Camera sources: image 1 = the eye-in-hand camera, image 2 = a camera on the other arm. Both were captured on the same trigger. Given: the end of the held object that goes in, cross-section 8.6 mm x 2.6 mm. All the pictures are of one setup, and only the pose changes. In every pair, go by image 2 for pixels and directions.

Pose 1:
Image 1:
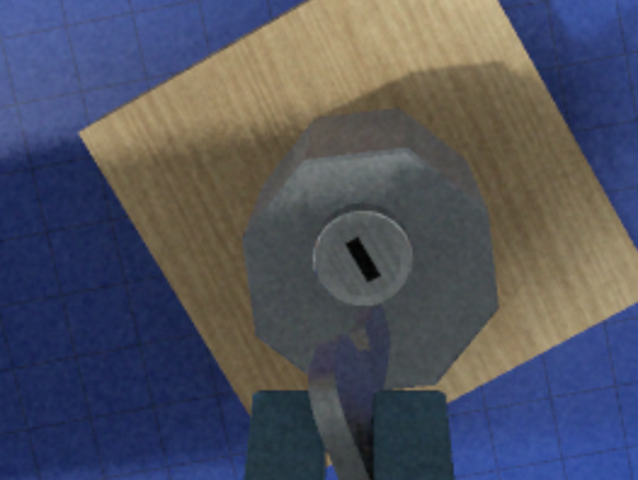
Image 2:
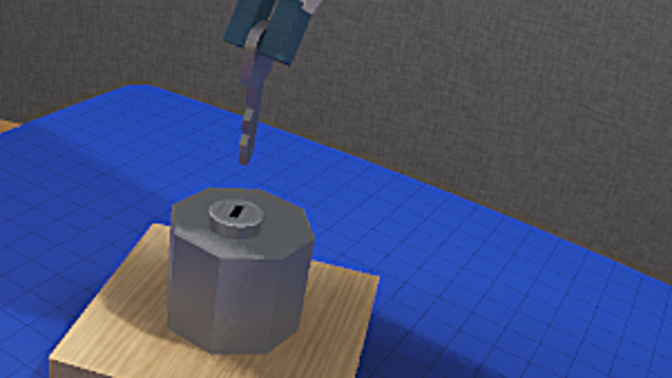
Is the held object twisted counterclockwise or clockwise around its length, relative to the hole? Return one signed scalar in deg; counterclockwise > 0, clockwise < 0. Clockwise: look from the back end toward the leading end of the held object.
-7
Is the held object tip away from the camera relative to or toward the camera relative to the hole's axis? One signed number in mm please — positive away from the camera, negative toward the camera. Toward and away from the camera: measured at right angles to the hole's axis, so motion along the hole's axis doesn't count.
4.1
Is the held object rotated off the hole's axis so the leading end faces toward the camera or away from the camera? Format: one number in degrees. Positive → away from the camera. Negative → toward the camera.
6
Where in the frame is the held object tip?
(244, 163)
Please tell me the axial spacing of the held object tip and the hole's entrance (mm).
16.8 mm

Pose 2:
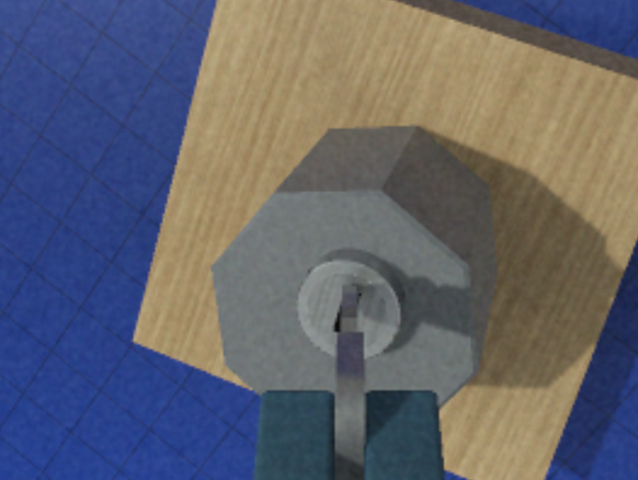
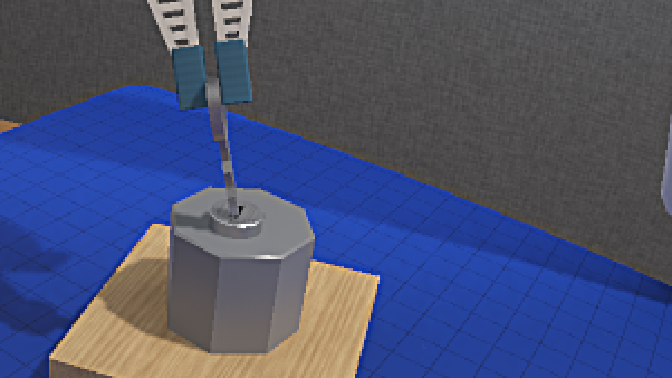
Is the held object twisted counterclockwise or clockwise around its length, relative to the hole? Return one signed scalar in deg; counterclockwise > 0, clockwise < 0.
16
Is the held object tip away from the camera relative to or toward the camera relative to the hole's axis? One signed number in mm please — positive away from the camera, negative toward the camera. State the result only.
-4.6
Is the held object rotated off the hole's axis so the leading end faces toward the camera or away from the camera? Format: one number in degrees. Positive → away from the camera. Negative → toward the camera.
4
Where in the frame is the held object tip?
(234, 214)
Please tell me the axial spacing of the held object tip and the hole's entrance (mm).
1.5 mm

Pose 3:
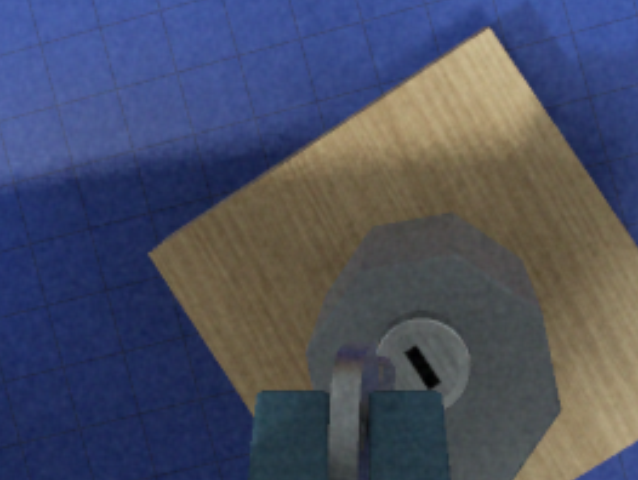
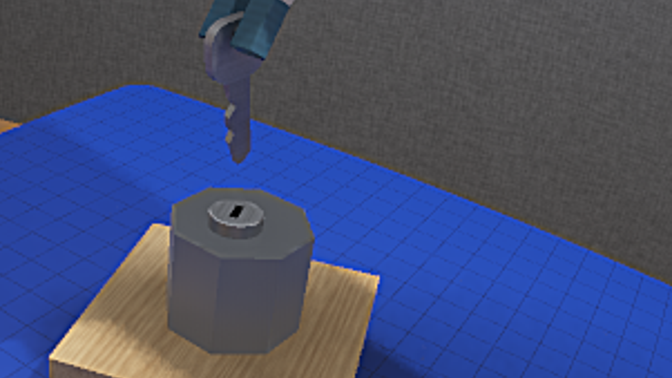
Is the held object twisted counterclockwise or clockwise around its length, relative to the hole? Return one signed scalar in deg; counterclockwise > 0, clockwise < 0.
-34
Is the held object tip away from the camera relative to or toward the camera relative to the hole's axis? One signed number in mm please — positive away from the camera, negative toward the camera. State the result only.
-9.6
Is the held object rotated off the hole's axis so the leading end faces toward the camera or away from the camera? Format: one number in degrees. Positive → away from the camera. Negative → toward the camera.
11
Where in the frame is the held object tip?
(237, 161)
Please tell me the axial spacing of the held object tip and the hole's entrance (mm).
23.8 mm
